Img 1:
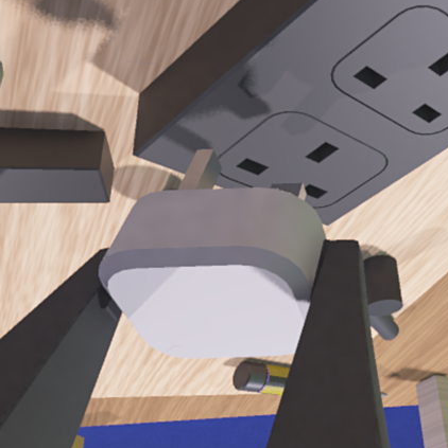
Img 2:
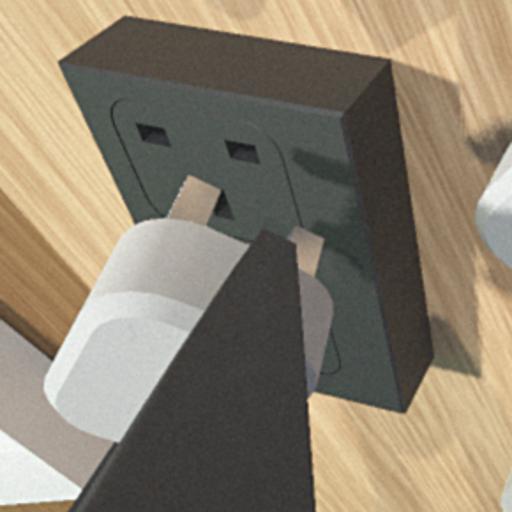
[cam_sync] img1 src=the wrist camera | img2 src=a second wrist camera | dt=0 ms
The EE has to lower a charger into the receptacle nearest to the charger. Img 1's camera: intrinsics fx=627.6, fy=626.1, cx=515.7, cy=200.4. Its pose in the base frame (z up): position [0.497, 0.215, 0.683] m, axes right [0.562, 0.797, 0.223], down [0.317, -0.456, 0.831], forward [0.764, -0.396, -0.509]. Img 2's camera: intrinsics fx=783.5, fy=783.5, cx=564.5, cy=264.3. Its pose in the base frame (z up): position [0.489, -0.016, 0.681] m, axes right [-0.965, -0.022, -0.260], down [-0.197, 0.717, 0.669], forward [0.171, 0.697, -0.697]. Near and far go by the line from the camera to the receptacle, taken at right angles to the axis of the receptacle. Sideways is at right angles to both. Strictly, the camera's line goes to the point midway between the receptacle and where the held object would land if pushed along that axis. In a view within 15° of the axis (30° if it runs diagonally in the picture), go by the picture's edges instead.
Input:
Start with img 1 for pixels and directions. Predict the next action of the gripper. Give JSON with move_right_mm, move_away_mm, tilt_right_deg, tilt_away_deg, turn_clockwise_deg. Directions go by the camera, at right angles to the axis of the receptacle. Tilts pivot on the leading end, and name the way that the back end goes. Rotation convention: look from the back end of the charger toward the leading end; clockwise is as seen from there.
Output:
{"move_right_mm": 11.9, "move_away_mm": 11.1, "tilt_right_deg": 14, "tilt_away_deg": 11, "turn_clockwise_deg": -37}

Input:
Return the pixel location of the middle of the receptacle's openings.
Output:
(305, 164)

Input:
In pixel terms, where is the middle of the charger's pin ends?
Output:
(261, 188)

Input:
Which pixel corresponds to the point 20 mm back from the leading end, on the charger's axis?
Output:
(240, 244)

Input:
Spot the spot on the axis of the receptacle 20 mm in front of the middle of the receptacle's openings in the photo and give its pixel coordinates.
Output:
(308, 221)

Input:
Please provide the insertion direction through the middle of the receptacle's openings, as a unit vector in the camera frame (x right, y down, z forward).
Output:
[-0.22, -0.83, 0.51]

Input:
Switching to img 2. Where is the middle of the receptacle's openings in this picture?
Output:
(210, 178)

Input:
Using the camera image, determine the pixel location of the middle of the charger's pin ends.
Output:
(237, 240)

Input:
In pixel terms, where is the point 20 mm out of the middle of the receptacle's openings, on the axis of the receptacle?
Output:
(155, 234)

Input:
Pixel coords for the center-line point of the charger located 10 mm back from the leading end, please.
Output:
(224, 274)

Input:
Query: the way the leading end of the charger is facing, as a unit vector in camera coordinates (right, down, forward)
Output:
[-0.04, -0.70, 0.72]

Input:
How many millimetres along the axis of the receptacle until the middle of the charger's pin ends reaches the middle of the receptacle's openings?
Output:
16 mm

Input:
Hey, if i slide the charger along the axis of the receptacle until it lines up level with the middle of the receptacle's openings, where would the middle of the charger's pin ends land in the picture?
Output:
(275, 194)

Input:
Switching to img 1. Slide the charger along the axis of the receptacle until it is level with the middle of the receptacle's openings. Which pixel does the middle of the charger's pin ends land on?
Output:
(260, 141)

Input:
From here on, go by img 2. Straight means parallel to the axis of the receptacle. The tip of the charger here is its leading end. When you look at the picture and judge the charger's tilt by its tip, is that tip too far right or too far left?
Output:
The tip is too far left.

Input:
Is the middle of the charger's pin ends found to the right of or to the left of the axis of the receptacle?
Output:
right

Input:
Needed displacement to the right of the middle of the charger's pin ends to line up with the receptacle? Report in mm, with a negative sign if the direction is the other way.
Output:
-13
